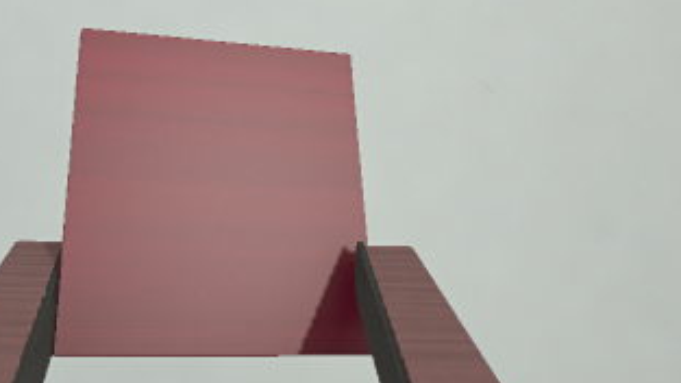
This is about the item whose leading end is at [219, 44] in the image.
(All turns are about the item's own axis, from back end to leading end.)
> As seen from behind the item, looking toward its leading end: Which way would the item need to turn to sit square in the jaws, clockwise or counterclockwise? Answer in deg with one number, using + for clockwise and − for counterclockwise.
-15
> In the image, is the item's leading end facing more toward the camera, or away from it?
away
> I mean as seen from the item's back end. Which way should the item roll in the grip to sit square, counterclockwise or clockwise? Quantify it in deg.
counterclockwise, 15°
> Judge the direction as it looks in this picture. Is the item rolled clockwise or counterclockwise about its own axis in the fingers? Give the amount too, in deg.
clockwise, 15°
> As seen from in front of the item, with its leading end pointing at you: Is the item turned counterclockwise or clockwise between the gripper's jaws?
counterclockwise
